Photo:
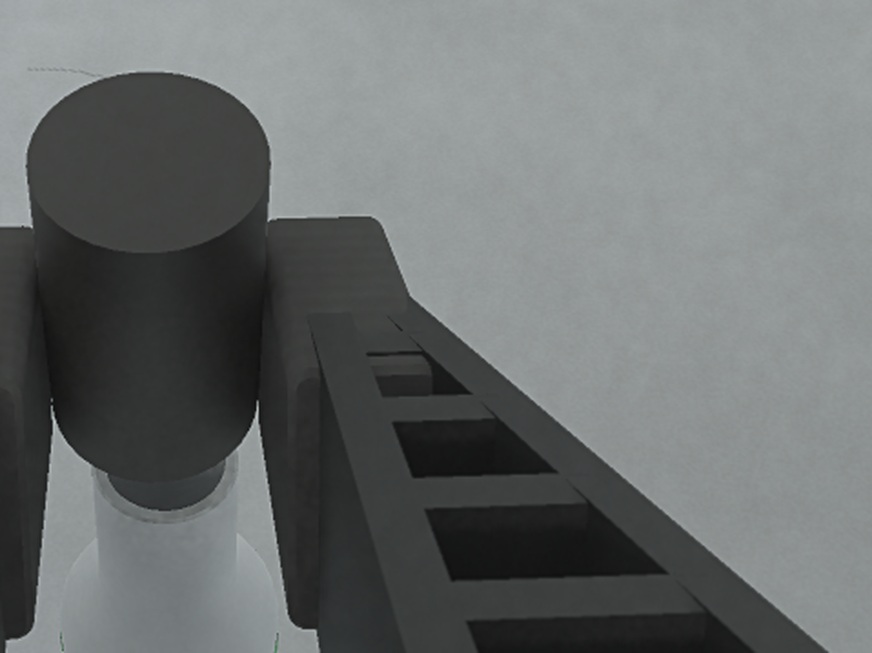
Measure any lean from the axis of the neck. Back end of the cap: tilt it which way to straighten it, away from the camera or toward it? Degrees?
Away from the camera, 5°

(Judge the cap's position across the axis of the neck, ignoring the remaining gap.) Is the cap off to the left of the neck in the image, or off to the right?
It's off to the left.
